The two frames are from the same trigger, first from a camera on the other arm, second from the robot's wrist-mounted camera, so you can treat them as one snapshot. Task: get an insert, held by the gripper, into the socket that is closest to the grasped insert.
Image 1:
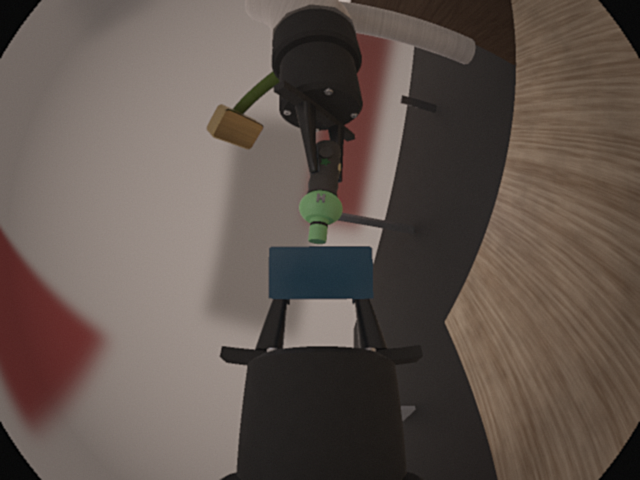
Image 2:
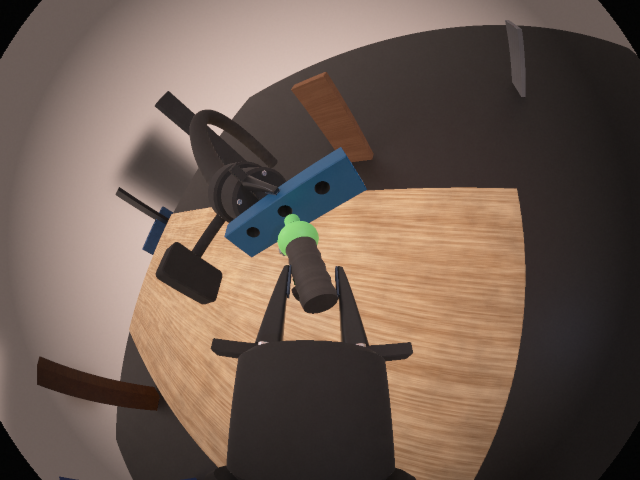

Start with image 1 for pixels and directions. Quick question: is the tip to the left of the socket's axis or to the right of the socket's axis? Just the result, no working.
right
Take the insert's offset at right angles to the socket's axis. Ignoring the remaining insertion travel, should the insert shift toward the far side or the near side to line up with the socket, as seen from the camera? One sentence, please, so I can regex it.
It should shift toward the near side.
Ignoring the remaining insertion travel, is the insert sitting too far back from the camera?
Yes.
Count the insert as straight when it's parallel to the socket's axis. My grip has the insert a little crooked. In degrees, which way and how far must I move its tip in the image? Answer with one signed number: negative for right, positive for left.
-6°
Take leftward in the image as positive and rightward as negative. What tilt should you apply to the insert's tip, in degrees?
-6°
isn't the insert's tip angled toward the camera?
yes
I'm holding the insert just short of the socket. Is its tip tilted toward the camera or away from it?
Toward the camera.
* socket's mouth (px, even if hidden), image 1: (312, 259)
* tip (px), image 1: (317, 241)
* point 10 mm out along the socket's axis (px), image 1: (312, 240)
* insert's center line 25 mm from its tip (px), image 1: (321, 201)
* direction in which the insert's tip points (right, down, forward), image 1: [-0.10, 0.95, -0.30]
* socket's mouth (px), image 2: (285, 211)
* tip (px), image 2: (291, 219)
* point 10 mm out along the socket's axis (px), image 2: (285, 220)
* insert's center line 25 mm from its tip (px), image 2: (300, 245)
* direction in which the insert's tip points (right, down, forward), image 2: [-0.29, -0.67, 0.69]
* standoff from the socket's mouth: 10.1 mm
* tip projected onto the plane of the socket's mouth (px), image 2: (291, 211)
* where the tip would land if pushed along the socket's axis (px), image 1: (317, 260)
